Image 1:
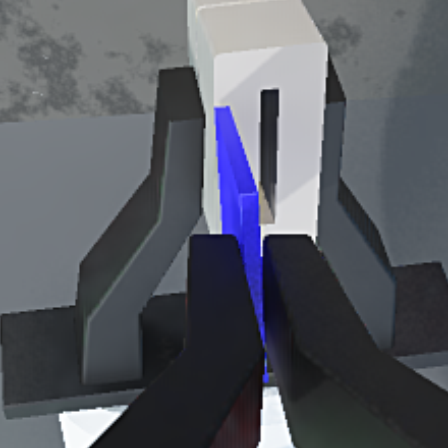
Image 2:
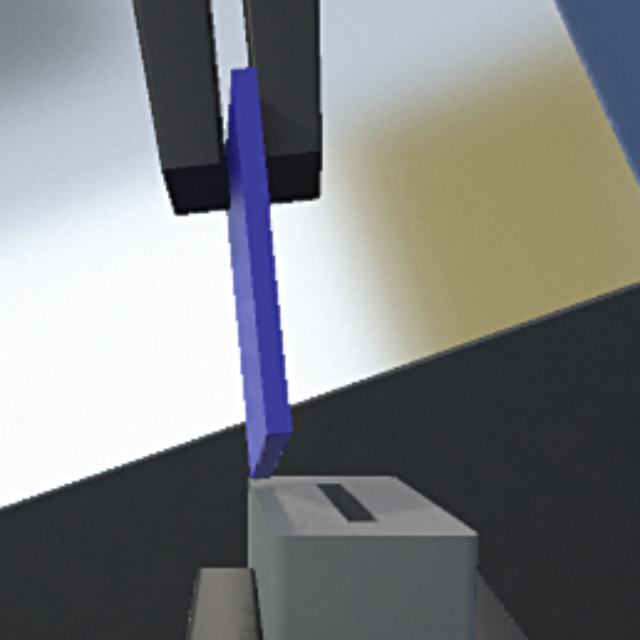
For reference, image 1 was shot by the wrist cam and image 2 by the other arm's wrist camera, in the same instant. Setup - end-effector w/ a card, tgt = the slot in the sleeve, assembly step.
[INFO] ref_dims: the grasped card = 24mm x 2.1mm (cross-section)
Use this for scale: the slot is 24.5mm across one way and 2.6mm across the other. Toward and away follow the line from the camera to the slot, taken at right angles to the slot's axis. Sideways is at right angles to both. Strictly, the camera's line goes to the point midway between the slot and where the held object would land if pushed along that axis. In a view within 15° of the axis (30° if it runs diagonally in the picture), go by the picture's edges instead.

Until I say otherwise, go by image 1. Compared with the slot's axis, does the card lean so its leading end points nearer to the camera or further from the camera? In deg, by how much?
16° further
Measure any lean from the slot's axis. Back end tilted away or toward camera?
toward
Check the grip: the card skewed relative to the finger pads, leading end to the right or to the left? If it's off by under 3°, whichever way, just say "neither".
neither
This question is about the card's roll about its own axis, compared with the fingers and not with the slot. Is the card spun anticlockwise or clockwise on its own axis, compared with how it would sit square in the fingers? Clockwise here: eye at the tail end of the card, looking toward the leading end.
anticlockwise
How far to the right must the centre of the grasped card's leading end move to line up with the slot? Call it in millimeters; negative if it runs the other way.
6.9
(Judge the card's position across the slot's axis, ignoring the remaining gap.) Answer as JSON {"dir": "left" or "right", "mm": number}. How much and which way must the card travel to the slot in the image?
{"dir": "right", "mm": 6.9}
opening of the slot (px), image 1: (268, 160)
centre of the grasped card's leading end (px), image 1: (226, 185)
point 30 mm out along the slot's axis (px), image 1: (324, 303)
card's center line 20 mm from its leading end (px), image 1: (242, 246)
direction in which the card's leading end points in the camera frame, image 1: [0.03, -0.35, 0.94]
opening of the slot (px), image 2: (344, 500)
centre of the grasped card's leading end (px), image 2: (269, 459)
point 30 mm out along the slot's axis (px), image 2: (349, 167)
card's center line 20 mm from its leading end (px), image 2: (249, 250)
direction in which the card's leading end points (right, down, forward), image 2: [0.08, 0.99, -0.15]
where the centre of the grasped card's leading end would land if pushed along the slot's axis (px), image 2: (269, 502)
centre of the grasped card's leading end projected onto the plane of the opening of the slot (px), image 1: (221, 169)
